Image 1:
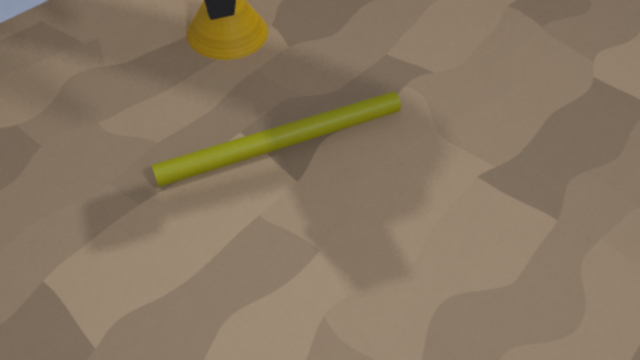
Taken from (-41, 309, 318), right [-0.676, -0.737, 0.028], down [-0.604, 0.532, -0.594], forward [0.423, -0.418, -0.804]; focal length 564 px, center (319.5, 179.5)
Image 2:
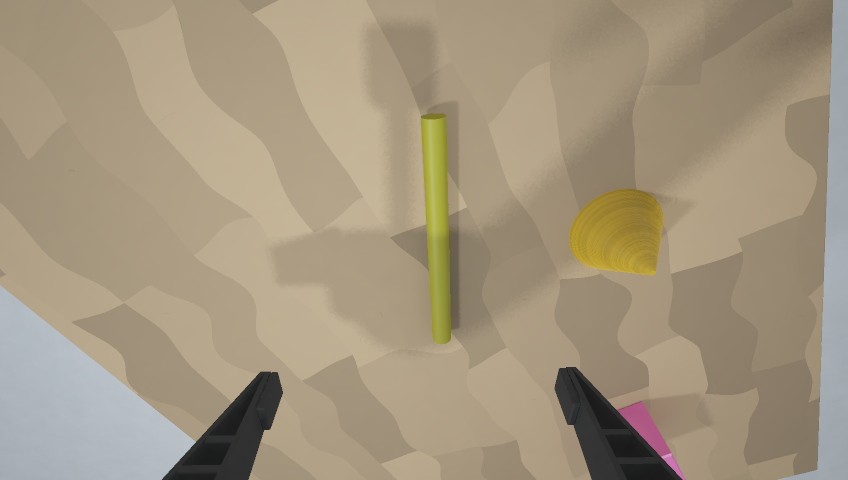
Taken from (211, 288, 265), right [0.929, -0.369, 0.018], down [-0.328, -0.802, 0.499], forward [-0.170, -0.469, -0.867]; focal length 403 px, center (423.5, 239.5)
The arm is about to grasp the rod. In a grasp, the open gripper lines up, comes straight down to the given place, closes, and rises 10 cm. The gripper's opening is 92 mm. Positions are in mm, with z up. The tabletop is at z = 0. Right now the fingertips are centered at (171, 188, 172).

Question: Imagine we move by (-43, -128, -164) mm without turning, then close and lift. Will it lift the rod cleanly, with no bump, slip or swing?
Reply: Yes.

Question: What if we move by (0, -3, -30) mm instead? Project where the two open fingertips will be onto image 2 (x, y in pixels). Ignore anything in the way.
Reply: (306, 324) and (534, 322)

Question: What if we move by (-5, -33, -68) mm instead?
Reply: (344, 319) and (521, 317)
